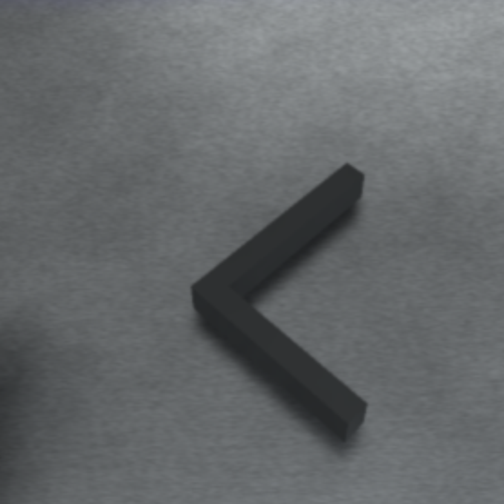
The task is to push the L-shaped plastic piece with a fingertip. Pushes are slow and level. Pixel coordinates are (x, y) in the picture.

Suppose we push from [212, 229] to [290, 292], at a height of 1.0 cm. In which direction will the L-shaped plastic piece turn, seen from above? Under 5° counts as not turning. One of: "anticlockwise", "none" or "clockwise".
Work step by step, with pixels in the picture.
In the picture, it goes mostly right.
The center of mass is at [283, 287].
The push's line passes through the center of mass.
Pushing right, through the center of mass, slides it with almost no turn.
Answer: none
